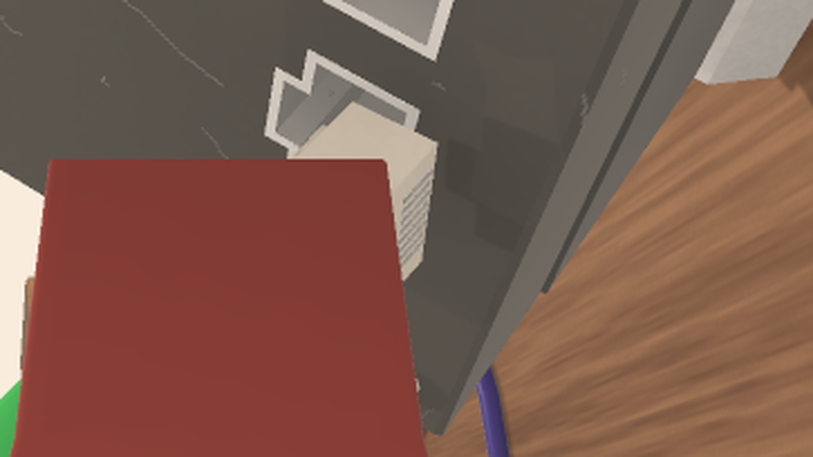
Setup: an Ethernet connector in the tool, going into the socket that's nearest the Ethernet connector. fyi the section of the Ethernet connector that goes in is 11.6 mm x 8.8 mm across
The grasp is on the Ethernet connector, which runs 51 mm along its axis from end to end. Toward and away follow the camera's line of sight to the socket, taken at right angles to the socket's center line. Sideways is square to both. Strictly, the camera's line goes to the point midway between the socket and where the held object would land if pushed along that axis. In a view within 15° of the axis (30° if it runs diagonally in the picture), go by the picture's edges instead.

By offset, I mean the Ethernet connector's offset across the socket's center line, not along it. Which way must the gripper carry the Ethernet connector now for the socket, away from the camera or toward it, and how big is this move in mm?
Away from the camera, 4.4 mm.

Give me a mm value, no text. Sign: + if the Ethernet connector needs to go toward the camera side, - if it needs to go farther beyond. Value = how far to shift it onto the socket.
-4.4

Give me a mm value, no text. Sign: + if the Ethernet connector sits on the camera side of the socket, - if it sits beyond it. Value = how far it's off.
4.4

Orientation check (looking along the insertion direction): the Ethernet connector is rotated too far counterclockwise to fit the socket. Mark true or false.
True

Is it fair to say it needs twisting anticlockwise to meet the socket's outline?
No

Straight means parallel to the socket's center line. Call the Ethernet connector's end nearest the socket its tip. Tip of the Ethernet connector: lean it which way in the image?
Left

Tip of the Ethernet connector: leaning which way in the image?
Right

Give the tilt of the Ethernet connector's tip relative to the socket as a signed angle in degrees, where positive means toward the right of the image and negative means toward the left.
+3°

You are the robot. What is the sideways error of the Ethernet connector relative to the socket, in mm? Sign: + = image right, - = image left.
+4.0 mm

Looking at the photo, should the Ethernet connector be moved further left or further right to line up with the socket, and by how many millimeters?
Further left, 4.0 mm

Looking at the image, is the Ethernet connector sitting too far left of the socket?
No
